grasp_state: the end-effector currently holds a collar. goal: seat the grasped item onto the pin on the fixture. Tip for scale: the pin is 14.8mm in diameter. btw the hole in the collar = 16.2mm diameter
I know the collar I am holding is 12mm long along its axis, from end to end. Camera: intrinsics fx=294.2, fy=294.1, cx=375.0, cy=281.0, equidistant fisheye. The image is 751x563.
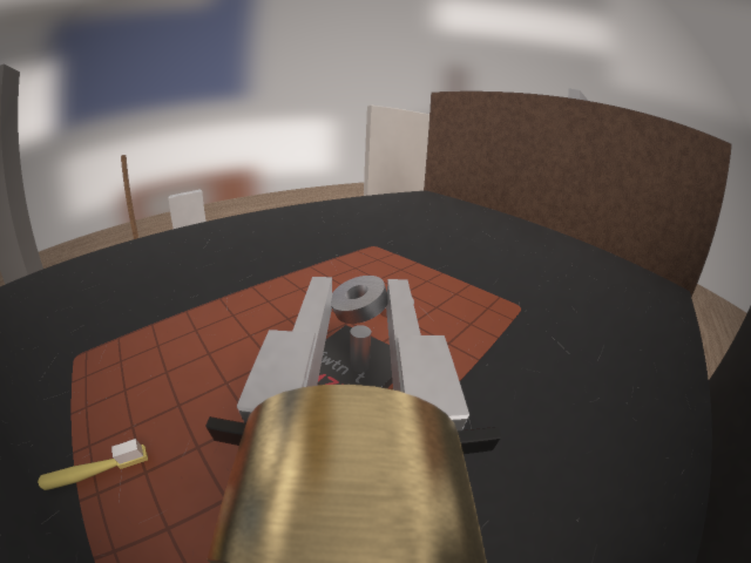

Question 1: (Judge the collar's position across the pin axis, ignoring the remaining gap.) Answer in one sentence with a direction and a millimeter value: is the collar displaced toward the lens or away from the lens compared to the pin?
It is displaced 7.3 mm away from the lens.
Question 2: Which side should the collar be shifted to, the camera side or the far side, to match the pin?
The camera side, 7.3 mm.
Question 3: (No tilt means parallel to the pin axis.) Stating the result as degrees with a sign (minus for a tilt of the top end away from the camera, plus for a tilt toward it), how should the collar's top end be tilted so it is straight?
-4°
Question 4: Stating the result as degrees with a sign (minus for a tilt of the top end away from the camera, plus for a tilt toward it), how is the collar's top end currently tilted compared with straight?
+4°
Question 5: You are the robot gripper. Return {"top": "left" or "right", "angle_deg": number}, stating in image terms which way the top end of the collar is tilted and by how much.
{"top": "left", "angle_deg": 19}
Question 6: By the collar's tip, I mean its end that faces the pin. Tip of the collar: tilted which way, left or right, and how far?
19° to the right
